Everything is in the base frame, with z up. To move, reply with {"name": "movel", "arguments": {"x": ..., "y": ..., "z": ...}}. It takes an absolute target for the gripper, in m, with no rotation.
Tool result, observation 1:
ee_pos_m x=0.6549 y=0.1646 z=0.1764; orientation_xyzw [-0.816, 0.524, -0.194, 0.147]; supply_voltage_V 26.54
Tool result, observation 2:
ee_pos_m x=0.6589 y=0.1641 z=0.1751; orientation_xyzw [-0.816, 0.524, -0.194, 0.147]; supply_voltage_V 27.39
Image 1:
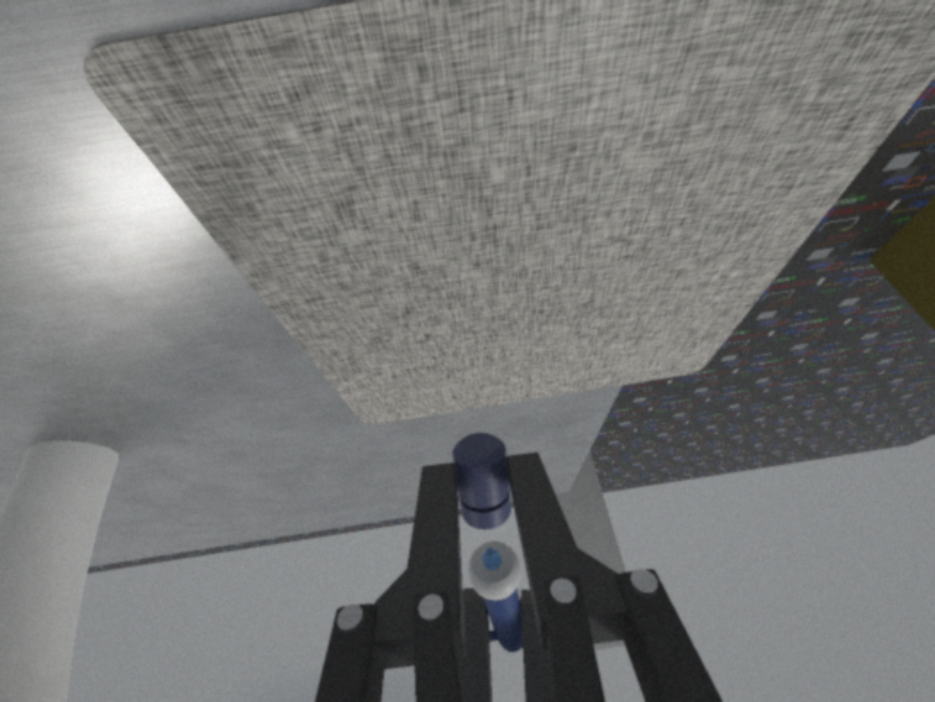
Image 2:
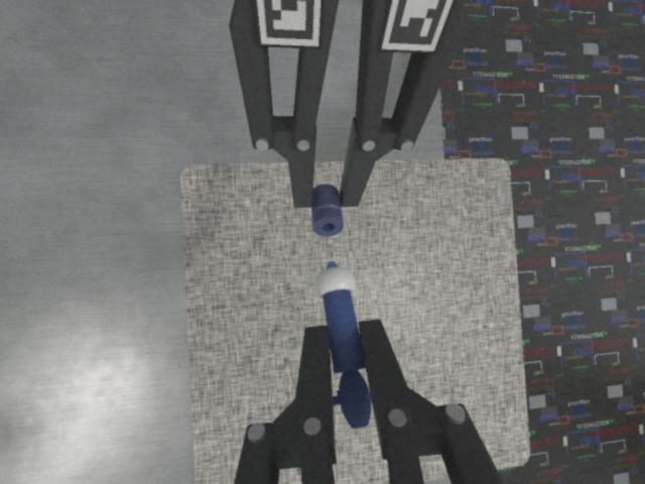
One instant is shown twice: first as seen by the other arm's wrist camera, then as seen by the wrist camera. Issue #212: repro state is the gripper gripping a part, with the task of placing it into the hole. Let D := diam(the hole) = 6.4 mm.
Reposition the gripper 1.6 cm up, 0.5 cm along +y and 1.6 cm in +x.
{"name": "movel", "arguments": {"x": 0.6749, "y": 0.1691, "z": 0.1911}}
